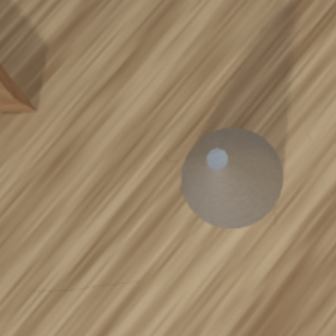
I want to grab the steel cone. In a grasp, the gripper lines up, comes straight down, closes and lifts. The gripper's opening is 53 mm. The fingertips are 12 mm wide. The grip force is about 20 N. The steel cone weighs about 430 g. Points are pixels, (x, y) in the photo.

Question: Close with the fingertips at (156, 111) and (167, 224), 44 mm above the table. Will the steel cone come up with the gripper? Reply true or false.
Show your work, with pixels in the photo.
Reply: Way in: clear.
Between the pads: nothing. They close 11 mm to the side of it.
Answer: false
